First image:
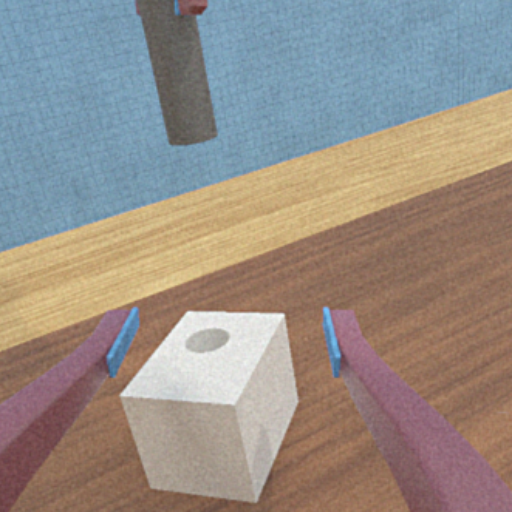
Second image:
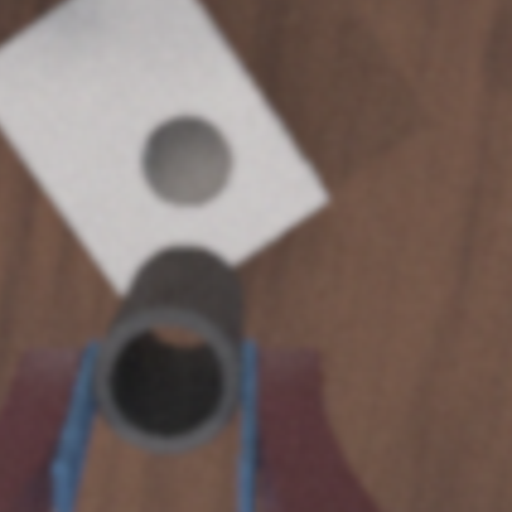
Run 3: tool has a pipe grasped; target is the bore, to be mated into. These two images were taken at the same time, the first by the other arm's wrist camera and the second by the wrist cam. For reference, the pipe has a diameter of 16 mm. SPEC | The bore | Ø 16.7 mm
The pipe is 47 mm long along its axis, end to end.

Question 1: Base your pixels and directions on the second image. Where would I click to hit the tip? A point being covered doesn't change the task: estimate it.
(185, 301)
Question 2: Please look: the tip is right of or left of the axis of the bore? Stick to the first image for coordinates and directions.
right
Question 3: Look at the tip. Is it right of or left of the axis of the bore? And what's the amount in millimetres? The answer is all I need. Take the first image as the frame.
right, 10.1 mm
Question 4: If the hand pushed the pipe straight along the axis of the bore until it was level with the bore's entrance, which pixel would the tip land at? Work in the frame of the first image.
(231, 323)
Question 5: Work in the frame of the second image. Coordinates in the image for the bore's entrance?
(187, 161)
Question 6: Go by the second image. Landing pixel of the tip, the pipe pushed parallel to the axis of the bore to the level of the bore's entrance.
(202, 233)
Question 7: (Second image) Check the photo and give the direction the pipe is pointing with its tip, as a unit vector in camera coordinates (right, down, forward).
[-0.01, -0.21, 0.98]
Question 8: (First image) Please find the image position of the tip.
(193, 138)
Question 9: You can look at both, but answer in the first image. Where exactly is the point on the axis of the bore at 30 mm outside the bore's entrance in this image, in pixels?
(189, 265)
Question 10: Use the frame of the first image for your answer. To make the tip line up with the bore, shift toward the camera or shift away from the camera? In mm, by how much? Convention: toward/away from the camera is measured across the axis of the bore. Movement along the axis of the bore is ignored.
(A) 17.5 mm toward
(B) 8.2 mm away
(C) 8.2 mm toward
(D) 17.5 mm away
C
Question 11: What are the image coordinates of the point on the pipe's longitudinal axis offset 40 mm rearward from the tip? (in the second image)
(170, 368)
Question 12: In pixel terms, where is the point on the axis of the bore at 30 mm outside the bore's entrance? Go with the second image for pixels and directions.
(179, 178)
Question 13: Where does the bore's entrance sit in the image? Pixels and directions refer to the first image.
(207, 340)
